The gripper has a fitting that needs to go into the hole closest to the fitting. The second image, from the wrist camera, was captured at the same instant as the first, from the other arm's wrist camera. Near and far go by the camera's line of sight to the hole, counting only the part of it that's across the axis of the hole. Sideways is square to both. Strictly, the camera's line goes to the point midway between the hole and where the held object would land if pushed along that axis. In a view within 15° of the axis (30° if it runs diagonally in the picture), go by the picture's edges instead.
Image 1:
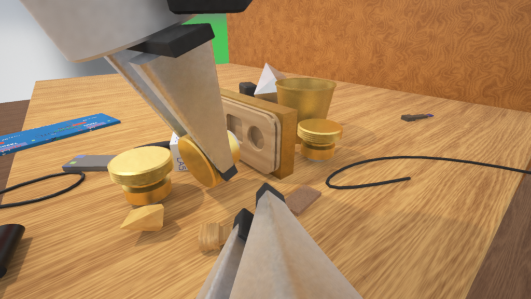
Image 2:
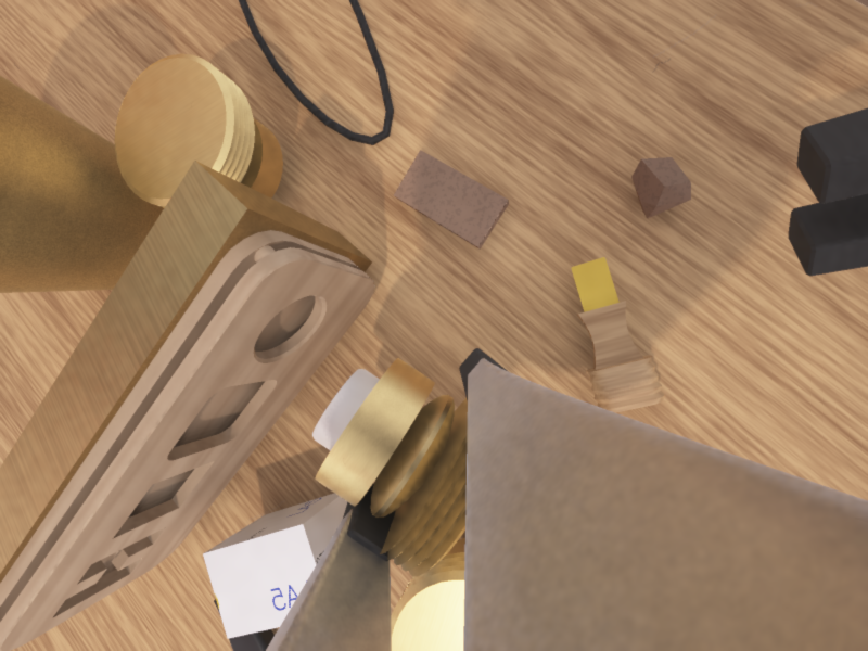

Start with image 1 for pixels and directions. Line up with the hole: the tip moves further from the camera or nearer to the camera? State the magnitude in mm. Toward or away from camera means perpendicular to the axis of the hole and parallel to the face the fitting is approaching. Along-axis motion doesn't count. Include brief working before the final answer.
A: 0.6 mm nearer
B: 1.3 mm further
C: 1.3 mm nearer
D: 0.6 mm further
Image 1: tip at (231, 140), hole at (255, 138)
Image 2: tip at (337, 401), hole at (292, 330)
Let g be the gap along the axis, d the offset away from image 1's camera, and s the offset downward in image 1
s ≈ -5.4 mm
In image 1 it looks 21.2 mm out along the axis: 0.81 g + 0.58 d + 0.01 s = 21.2
In image 2 it looks 5.1 mm across the axis (down is positive): 0.62 d - 0.79 s = 5.1
Solving: g = 25.3 mm, d = 1.3 mm
=> C

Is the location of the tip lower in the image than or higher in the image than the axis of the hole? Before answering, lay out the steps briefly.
Tip at (231, 140), hole at (255, 138)
Gap along the axis ≈ 25.2 mm
Pushed straight in, it lands at (252, 133)
Its miss has a component of 5.7 px toward the top of the picture
Scale that way ≈ 1.04 px/mm
Offset = 5.7 / 1.04 = 5.5 mm
=> higher

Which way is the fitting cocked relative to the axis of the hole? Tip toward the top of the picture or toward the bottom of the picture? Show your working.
Tip at (231, 140)
30 mm back along its center line: (204, 157)
If it were straight, that would be at (201, 150)
The difference has a component of 8.2 px toward the bottom of the picture
At about 1.2 px/mm, that's 8.2 / 1.2 = 6.8 mm
Its rear end leans asin(6.8 / 30) = 13° that way, so its tip points toward the top of the picture
=> up

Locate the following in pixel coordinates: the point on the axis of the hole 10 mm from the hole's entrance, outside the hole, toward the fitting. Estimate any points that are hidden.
(247, 141)

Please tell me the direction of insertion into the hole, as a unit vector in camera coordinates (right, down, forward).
[0.76, -0.29, 0.58]

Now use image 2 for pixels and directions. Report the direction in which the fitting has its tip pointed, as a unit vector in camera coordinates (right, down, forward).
[-0.83, -0.55, 0.03]

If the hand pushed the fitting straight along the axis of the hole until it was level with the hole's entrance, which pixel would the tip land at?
(276, 340)

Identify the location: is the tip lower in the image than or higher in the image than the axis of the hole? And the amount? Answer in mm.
5.2 mm lower

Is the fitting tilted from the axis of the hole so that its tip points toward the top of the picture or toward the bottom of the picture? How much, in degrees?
10° down
